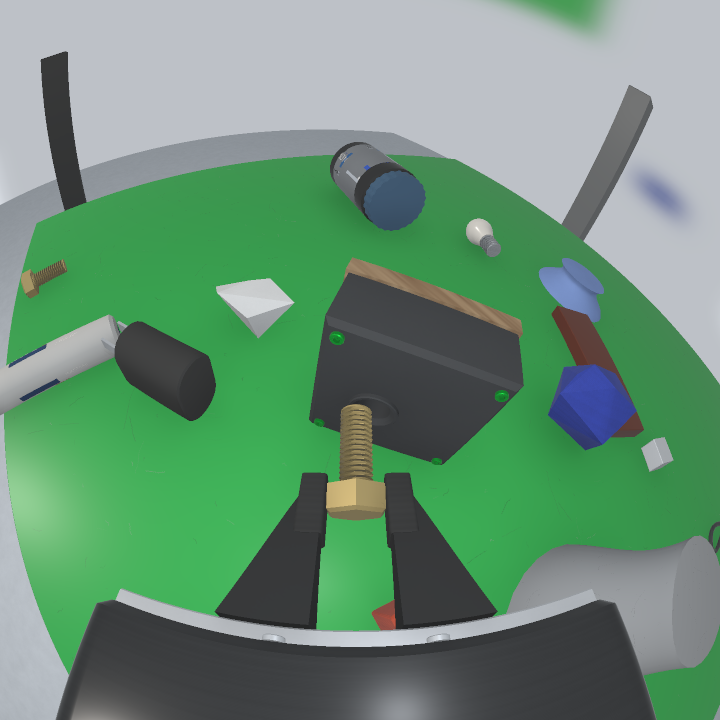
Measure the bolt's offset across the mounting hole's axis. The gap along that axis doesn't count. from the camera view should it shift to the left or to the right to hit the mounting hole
to the right
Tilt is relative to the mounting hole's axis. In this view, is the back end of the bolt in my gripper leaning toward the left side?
No
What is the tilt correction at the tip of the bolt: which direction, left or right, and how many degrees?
Right, 16°
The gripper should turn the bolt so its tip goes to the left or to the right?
So the tip goes to the right.
